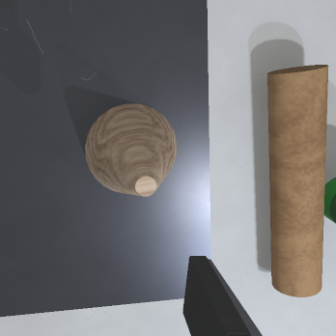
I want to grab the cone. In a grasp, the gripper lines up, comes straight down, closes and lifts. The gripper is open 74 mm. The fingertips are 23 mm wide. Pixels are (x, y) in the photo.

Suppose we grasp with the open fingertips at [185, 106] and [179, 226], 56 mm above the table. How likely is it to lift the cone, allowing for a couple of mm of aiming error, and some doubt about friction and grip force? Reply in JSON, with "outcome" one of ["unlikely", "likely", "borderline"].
{"outcome": "unlikely"}
